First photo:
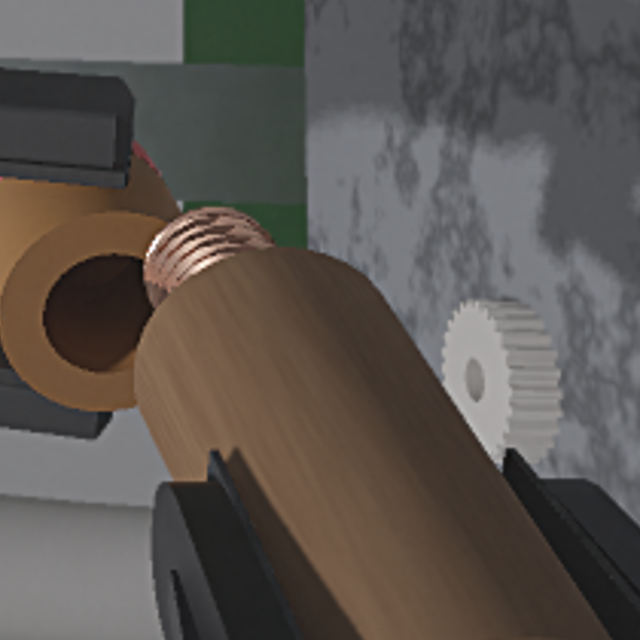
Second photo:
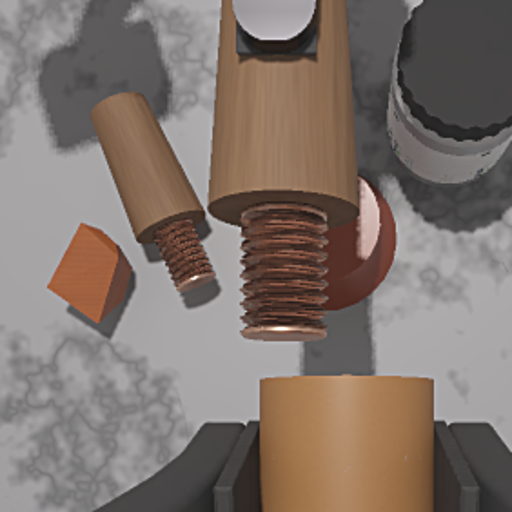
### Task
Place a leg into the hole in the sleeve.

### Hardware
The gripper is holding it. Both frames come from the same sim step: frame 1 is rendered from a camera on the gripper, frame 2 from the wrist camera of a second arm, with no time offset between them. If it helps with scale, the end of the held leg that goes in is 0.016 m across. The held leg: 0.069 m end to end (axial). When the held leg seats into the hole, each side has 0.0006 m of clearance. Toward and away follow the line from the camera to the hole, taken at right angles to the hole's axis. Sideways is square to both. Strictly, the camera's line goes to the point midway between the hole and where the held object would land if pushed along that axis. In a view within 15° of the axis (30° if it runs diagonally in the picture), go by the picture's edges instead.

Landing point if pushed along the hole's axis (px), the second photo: x=284, y=382
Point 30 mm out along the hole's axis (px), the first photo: x=165, y=461
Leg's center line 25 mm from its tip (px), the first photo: x=275, y=382
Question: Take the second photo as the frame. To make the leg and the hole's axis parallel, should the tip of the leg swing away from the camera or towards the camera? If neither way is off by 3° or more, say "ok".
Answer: ok
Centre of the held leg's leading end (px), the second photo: x=284, y=337
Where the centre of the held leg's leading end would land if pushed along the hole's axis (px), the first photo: x=190, y=234
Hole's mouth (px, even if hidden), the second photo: x=346, y=380
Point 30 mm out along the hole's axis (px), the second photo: x=346, y=199
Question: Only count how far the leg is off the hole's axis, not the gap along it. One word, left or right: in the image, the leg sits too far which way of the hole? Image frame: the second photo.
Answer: left
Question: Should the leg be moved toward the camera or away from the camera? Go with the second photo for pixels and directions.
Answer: toward the camera
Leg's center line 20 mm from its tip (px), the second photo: x=284, y=225
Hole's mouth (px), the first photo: x=110, y=314
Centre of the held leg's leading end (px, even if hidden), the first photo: x=208, y=264
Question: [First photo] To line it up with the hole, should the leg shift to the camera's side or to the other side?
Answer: the other side
